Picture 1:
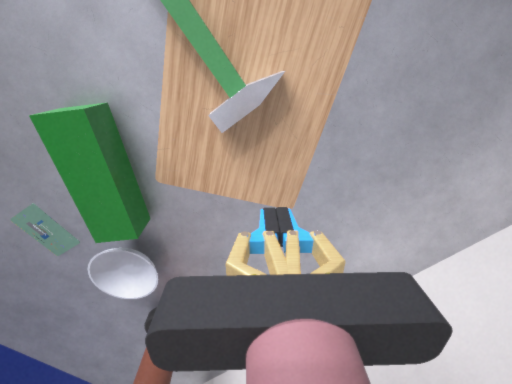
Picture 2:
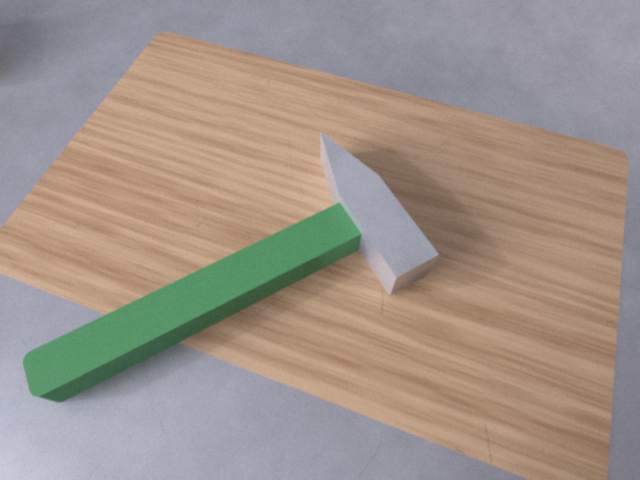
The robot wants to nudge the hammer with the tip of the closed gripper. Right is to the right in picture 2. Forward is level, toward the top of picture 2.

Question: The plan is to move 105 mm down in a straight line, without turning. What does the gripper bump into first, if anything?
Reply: Nothing
